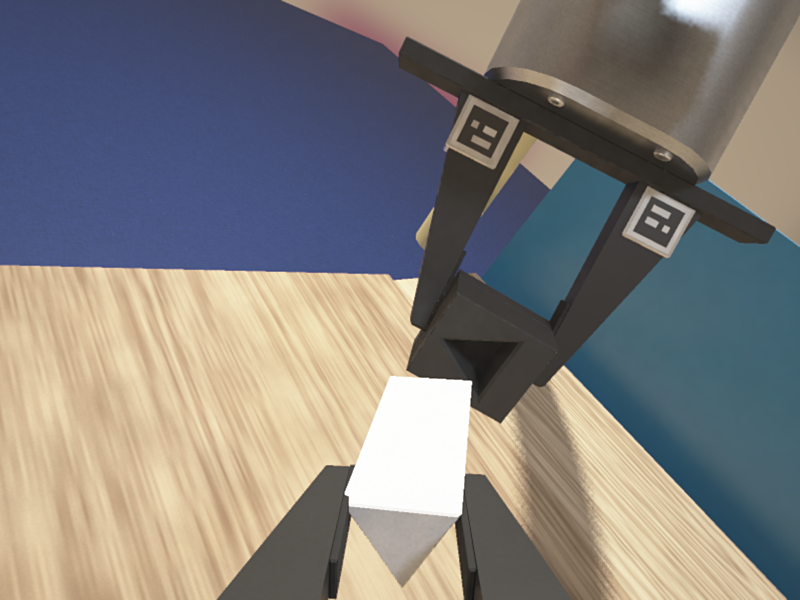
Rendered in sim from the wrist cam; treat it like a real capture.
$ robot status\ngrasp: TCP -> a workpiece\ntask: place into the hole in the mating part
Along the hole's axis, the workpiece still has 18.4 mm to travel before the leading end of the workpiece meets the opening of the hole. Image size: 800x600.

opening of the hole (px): (479, 361)
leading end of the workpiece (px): (430, 398)
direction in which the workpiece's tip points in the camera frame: [0.16, -0.32, 0.93]
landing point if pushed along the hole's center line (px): (435, 367)
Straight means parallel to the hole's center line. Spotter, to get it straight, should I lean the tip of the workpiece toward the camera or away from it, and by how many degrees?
Toward the camera, 2°
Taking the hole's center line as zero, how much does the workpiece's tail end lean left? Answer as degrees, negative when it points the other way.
1
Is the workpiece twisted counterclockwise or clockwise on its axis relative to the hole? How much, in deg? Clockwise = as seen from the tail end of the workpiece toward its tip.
0 degrees
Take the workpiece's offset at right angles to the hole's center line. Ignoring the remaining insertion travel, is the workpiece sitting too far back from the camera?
Yes.
